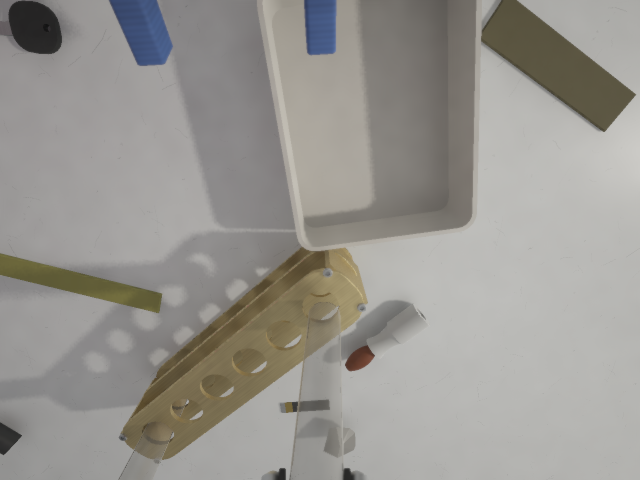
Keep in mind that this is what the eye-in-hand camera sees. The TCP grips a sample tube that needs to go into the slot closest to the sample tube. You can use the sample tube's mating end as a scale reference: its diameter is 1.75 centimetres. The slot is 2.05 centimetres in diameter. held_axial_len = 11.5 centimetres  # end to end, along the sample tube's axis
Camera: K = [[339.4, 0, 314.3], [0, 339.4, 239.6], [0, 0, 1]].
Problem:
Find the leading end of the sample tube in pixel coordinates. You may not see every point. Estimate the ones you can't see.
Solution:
(324, 313)
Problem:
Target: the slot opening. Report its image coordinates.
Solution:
(320, 307)
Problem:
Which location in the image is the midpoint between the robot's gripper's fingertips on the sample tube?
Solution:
(314, 478)
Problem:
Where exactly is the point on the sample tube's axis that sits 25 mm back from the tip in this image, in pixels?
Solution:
(322, 344)
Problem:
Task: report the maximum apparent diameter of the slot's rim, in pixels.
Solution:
37
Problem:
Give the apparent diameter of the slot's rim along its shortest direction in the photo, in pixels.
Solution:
32
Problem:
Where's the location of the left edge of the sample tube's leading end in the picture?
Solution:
(310, 314)
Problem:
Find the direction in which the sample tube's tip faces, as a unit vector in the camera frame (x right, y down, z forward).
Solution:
[0.05, -0.40, 0.91]
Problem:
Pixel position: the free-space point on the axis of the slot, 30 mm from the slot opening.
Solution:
(321, 341)
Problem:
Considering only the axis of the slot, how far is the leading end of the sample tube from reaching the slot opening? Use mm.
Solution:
1 mm
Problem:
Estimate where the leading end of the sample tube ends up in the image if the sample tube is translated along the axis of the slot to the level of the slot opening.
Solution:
(324, 312)
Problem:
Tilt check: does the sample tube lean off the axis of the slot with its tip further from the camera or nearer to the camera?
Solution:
Nearer
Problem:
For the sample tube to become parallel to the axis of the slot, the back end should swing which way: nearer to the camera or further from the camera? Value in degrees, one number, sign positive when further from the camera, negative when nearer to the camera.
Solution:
-3
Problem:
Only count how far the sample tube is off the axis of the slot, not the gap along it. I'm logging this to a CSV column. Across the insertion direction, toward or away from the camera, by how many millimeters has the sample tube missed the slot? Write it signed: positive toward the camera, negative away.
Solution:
-4
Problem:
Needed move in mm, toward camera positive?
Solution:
4 mm
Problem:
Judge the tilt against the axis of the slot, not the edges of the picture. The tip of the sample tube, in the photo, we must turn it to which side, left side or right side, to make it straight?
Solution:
left
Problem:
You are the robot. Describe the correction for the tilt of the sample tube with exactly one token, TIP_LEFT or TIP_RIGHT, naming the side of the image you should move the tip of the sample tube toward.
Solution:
TIP_LEFT
